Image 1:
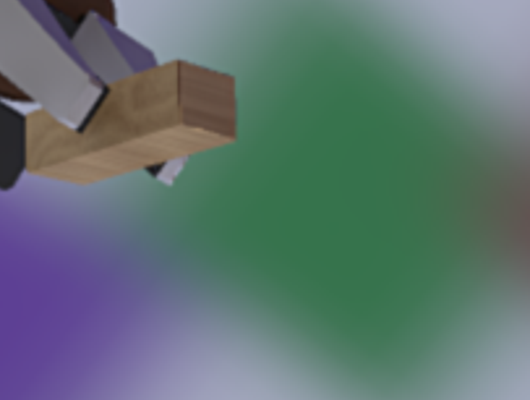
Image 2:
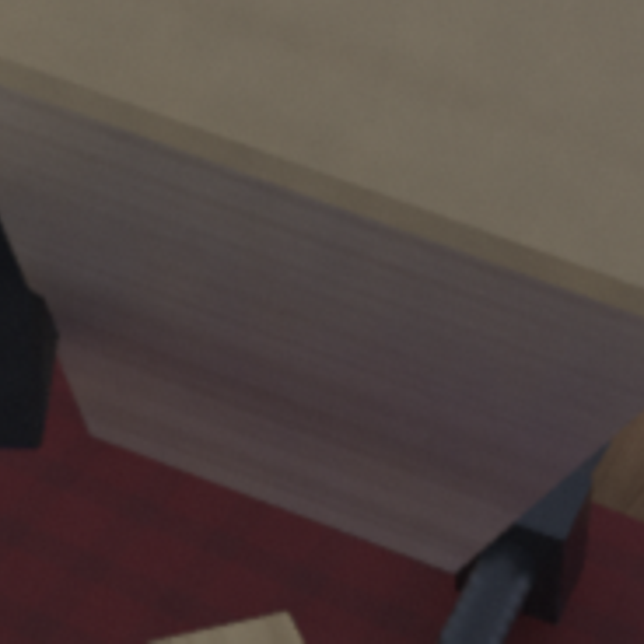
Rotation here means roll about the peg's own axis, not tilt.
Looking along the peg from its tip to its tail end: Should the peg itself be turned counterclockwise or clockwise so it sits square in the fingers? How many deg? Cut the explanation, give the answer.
Clockwise, 18°
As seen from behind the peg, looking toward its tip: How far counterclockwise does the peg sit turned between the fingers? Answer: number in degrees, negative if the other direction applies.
-18
